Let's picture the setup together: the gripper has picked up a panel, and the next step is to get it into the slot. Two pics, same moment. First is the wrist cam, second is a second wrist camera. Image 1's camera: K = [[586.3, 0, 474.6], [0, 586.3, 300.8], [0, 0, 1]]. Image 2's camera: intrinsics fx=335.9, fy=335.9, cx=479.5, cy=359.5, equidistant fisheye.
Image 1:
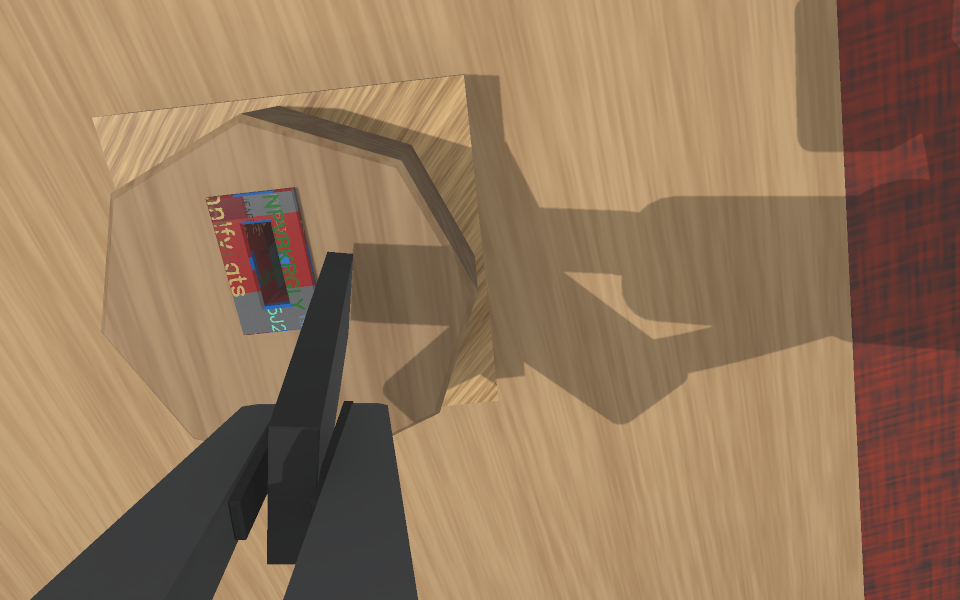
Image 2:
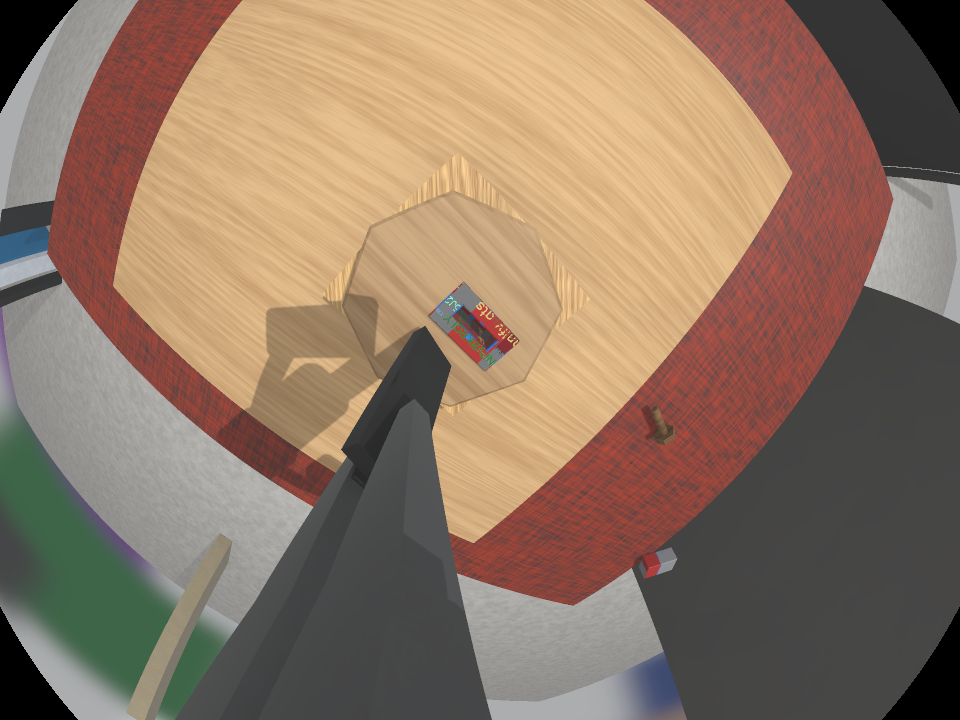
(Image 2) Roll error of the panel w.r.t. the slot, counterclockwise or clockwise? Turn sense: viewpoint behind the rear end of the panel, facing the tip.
clockwise
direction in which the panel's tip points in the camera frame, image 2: [0.06, -0.44, 0.90]
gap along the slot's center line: 6 mm
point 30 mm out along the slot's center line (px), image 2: (475, 355)
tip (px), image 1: (338, 294)
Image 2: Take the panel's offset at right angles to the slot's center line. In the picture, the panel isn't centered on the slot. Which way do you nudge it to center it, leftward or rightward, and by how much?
Rightward, 15 mm
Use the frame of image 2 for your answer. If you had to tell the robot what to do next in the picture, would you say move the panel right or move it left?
I'd say move it right.
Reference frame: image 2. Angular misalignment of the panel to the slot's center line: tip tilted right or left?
right
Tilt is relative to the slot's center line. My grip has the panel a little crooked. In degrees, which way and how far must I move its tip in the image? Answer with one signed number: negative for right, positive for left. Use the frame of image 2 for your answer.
4°
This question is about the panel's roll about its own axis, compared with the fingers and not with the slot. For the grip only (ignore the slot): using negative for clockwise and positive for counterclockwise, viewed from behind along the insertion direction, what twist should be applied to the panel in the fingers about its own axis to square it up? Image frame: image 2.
7°
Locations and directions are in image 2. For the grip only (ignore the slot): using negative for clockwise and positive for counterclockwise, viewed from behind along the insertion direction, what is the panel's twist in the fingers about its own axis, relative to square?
-7°
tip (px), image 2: (432, 349)
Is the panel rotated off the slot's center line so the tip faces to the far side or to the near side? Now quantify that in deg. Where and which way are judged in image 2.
near side, 5°
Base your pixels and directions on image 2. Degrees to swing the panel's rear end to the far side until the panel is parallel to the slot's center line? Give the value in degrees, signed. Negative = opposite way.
-5
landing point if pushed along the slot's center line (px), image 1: (343, 285)
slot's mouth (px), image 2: (474, 328)
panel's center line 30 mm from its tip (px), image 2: (415, 387)
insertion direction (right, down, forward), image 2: [-0.02, -0.37, 0.93]
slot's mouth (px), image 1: (266, 265)
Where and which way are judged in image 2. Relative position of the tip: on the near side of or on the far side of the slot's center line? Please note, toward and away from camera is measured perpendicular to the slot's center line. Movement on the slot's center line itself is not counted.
far side
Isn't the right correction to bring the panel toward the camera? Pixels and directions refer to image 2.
Yes
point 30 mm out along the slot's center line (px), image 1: (216, 316)
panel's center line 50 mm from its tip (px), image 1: (312, 411)
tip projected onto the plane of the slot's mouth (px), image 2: (434, 344)
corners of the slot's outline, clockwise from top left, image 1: (242, 225), (269, 222), (289, 304), (264, 307)
